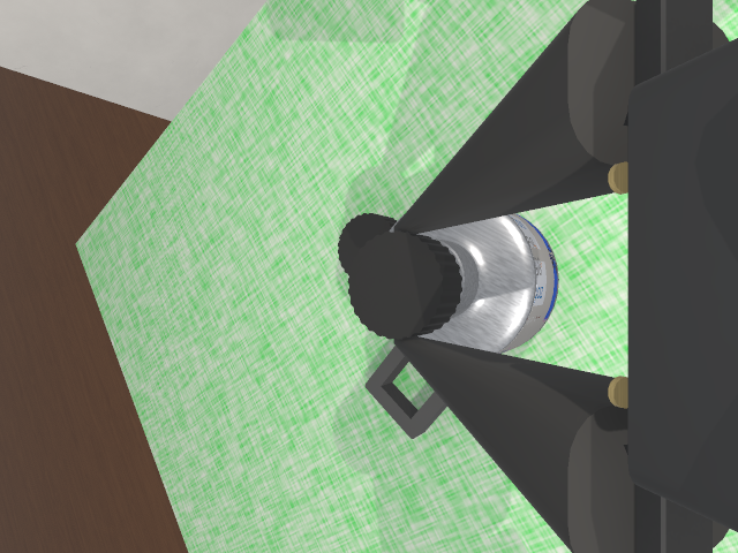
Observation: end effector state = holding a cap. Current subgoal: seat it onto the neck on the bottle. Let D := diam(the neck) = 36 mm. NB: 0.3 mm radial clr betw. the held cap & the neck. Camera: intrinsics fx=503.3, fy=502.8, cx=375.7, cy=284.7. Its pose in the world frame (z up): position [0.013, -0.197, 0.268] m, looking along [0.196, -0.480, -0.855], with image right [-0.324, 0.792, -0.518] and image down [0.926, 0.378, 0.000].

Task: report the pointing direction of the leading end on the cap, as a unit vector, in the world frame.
[0.00, 0.00, -1.00]
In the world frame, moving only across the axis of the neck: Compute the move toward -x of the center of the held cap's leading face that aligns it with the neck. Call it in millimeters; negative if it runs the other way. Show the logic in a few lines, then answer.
Move toward the bottom of the picture ≈ -2.3 mm, along [0.93, 0.37, 0.00]
Move away from the viewer ≈ -0.1 mm, along [0.37, -0.93, 0.00]
x: -2.3 × 0.93 + -0.1 × 0.37 = -2.2 mm
Answer: 2.2
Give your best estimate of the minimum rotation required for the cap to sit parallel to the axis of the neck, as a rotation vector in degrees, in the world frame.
[0, 0, 0]
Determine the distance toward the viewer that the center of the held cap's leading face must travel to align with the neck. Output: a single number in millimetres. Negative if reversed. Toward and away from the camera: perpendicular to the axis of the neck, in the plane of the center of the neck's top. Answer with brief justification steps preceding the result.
Leading end at (415, 285), neck at (423, 279)
Gap along the axis ≈ 7.9 mm
Pushed straight on, it lands at (423, 285)
Its miss has a component of 0.2 px away from the viewer
Scale that way ≈ 2.13 px/mm
Offset = 0.2 / 2.13 = 0.1 mm
Answer: 0.1
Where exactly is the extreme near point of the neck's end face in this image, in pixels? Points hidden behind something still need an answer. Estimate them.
(462, 279)
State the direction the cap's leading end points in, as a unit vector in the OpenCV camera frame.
[0.52, 0.00, 0.86]
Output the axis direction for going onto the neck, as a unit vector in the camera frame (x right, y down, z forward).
[0.52, 0.00, 0.86]
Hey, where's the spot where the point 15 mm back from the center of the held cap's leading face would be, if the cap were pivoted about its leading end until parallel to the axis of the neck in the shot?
(397, 285)
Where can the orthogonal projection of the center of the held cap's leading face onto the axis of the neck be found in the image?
(415, 279)
